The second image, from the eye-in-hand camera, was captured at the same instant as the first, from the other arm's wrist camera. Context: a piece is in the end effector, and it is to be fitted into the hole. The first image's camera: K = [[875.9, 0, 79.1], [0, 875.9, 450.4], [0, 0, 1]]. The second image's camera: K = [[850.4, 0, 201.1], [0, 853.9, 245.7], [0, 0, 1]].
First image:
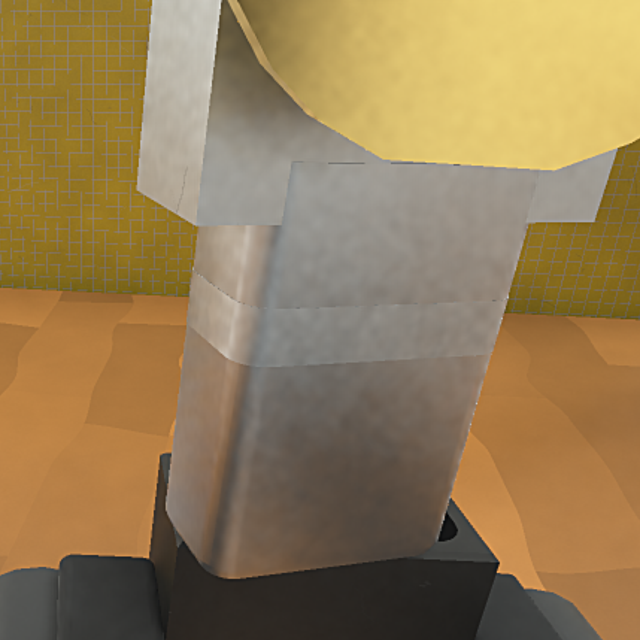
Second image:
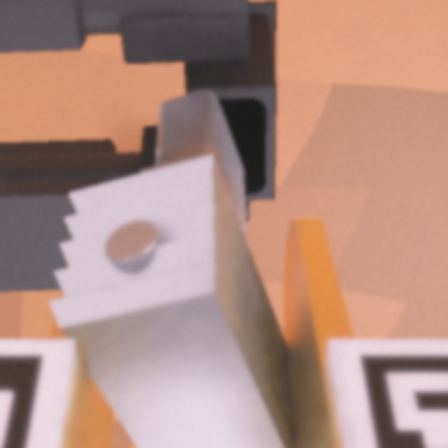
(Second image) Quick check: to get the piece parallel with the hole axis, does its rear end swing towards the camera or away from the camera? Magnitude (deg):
0°

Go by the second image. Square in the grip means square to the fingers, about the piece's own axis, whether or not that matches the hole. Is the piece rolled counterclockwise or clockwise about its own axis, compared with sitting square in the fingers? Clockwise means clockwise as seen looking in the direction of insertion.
Counterclockwise

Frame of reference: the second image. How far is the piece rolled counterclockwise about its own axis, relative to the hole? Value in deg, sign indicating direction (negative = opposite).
16

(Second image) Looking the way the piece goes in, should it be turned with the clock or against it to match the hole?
With it

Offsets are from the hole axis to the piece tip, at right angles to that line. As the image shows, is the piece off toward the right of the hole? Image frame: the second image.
No

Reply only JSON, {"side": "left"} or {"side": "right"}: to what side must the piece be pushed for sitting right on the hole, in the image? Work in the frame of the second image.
{"side": "right"}

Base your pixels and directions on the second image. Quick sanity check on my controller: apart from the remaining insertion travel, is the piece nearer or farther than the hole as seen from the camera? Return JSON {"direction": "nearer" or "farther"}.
{"direction": "nearer"}
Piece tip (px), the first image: (298, 531)
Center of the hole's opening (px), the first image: (316, 499)
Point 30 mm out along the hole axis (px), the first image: (410, 40)
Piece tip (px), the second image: (202, 137)
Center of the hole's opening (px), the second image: (233, 149)
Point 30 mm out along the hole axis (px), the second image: (240, 285)
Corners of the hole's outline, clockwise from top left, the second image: (198, 99), (267, 97), (266, 194), (203, 196)
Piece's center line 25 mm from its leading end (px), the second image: (202, 247)
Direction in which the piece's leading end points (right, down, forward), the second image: [0.00, -0.67, 0.74]
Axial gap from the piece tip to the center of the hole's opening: 0 mm
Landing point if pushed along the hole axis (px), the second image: (202, 137)
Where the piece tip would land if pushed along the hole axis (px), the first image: (297, 533)

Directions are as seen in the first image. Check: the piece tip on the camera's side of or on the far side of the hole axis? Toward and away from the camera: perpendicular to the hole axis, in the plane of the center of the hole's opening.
Camera's side

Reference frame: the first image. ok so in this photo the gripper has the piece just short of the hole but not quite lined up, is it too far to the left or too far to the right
too far to the left

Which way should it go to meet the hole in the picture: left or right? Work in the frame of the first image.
Right
